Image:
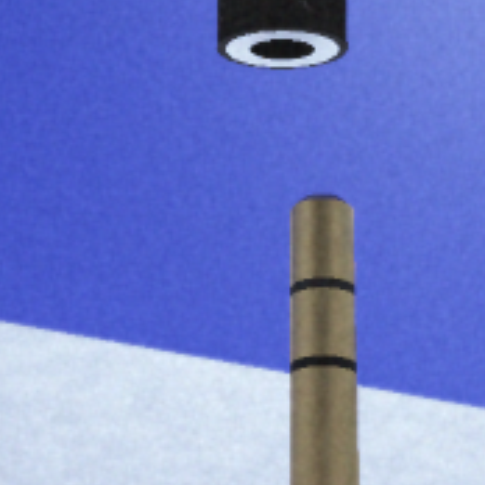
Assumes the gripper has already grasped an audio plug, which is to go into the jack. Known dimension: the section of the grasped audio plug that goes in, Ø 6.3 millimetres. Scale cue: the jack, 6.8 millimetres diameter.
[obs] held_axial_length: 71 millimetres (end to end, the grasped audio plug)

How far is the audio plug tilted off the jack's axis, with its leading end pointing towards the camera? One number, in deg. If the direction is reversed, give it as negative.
-9.6

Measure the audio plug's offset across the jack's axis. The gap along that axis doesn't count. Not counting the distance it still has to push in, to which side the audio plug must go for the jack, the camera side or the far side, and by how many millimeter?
To the camera side, 3.0 mm.

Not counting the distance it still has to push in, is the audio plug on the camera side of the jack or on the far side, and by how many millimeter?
On the far side, 3.0 mm.

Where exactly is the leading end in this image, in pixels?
[321, 201]

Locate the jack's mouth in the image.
[282, 49]

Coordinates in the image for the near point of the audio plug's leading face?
[322, 193]

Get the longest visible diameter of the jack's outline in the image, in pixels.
65 px

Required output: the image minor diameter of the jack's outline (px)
21 px

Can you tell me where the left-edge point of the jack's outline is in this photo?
[249, 49]

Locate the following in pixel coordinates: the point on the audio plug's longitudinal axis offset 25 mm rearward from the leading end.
[324, 457]

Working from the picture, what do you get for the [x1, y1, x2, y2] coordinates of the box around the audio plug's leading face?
[300, 193, 343, 210]

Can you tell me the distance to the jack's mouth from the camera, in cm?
15.5 cm

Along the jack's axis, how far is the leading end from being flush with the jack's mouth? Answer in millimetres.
15.2 mm

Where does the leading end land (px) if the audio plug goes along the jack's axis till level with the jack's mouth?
[320, 58]

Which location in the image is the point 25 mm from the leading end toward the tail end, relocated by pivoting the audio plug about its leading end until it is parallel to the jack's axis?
[324, 464]
